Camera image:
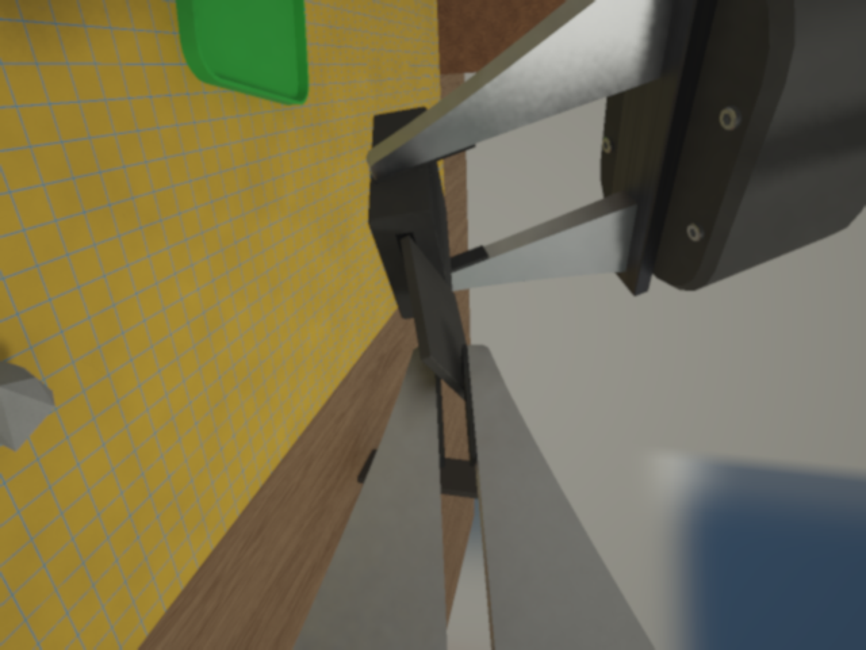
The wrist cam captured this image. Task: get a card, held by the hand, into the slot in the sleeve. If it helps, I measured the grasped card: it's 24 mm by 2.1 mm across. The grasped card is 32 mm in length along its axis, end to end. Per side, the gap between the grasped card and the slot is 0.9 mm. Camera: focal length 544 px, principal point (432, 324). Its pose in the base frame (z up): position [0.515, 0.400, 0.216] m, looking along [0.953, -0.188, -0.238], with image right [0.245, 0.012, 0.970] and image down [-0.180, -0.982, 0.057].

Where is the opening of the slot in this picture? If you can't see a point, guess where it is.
(415, 272)
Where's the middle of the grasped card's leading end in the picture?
(429, 268)
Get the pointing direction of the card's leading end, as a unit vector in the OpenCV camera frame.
[-0.15, -0.78, 0.60]
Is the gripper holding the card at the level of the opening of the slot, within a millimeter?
Yes
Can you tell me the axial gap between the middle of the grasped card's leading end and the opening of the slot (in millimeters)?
0.9
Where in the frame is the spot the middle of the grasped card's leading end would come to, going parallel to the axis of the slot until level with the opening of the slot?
(429, 265)
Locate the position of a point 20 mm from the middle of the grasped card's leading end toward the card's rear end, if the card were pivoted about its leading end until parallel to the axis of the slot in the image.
(432, 338)
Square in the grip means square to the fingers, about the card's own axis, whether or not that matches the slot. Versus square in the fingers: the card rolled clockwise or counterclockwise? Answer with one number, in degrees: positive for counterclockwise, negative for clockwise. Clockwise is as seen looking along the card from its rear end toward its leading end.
26.9
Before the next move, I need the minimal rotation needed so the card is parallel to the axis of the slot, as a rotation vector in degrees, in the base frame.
[5, -5, 0]
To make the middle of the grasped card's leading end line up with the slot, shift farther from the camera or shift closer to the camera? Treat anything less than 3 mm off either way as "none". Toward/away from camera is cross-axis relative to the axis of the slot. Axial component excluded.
none
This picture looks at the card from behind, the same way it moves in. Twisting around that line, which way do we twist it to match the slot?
Clockwise.
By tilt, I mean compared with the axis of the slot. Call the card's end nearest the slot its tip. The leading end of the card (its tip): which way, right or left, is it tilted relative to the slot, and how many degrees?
Left, 6.7°
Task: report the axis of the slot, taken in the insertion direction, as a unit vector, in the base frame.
[0.70, 0.68, -0.22]
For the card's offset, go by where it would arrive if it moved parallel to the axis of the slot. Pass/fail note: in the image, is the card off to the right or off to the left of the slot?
Off to the right
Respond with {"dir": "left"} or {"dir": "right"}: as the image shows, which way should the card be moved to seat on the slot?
{"dir": "left"}
